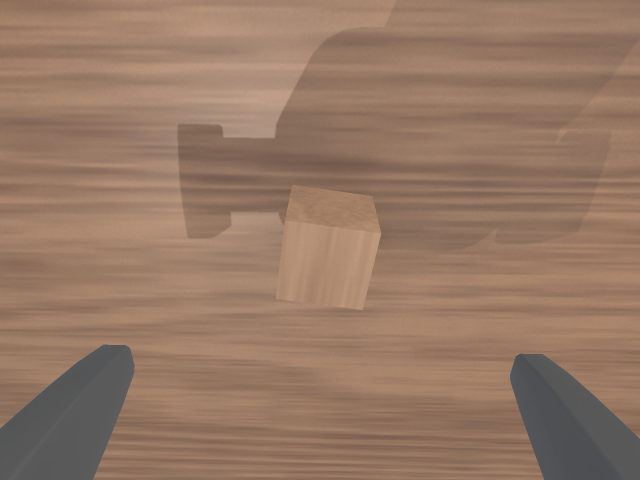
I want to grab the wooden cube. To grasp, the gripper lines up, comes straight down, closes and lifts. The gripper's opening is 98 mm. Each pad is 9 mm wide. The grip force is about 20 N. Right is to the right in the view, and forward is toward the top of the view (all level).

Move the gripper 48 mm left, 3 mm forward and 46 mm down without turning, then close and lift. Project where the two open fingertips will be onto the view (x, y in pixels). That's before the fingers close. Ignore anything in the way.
(48, 254) and (327, 259)

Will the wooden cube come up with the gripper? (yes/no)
no

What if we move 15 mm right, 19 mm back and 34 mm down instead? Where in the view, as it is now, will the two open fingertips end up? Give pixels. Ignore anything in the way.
(226, 329) and (507, 335)

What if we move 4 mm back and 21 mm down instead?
(163, 317) and (483, 324)

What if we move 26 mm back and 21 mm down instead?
(174, 370) and (471, 377)

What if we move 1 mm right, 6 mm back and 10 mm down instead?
(155, 347) and (500, 355)

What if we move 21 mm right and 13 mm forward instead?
(207, 318) and (612, 327)

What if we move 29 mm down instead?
(169, 289) and (477, 296)

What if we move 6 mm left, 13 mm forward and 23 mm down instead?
(135, 266) and (472, 273)
